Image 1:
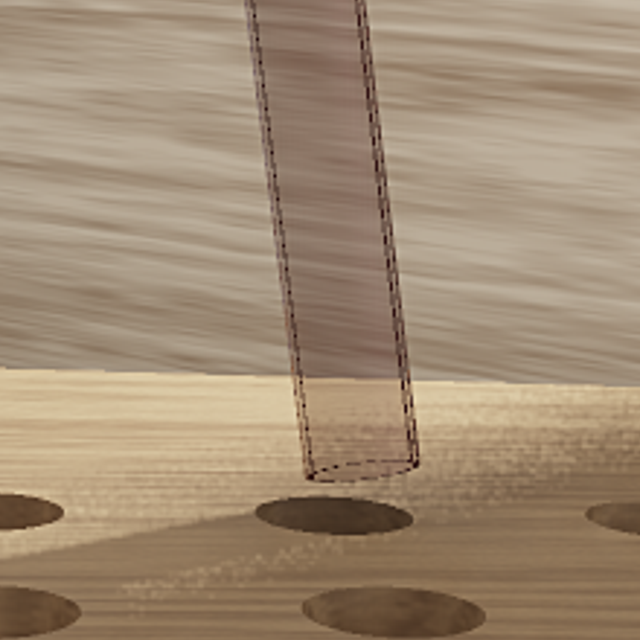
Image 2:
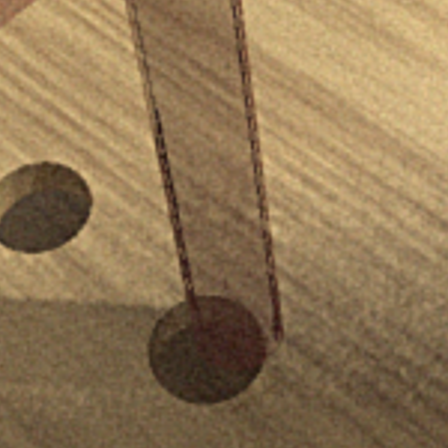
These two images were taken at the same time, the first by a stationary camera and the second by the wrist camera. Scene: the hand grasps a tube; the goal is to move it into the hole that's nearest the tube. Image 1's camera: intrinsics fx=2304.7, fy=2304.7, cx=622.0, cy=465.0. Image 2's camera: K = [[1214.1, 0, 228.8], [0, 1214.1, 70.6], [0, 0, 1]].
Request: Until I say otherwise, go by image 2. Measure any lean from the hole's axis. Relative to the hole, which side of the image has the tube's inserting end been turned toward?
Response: Right

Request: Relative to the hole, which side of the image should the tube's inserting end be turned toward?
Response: Left

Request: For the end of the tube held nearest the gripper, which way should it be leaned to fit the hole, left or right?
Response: right

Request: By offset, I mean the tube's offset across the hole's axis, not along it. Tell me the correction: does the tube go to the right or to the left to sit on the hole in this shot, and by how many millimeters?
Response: To the left, 4 millimeters

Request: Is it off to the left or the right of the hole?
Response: right

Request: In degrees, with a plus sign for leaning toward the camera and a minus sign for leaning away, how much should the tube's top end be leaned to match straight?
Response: +11°
